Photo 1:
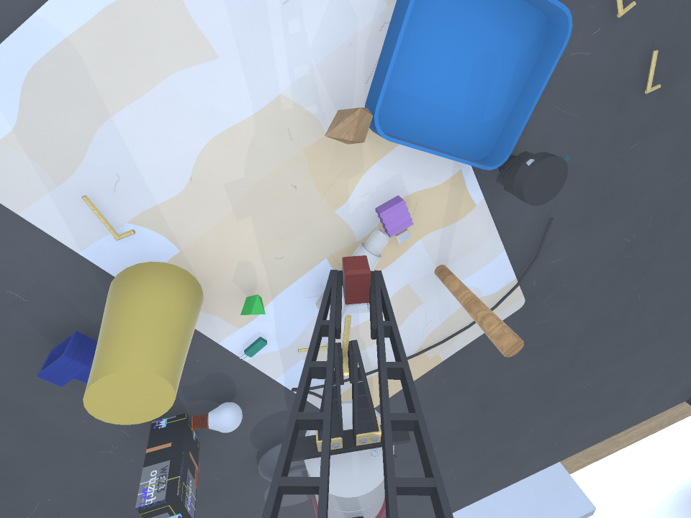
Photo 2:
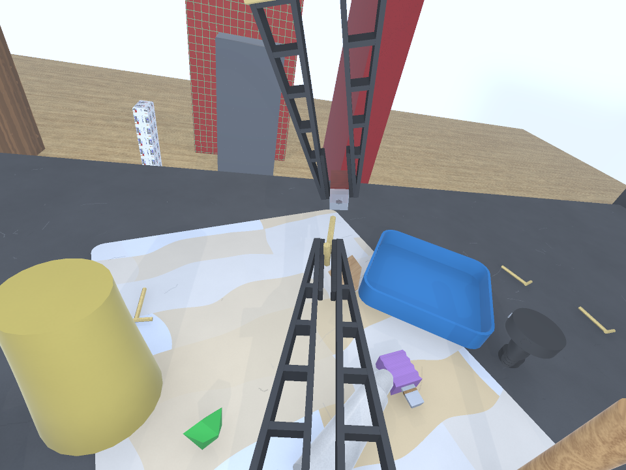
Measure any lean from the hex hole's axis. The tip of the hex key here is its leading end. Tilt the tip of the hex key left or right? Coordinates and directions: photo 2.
Left
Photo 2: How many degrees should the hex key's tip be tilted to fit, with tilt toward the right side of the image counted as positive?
-4°
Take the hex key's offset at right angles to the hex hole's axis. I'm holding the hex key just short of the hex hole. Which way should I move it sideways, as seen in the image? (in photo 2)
Right.
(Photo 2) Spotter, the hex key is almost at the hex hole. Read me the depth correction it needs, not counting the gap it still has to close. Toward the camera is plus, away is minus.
+1.9 mm
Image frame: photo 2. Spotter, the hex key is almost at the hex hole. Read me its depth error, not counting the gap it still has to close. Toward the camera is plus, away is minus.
-1.9 mm
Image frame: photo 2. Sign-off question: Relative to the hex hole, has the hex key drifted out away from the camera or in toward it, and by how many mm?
Out away from the camera, 1.9 mm
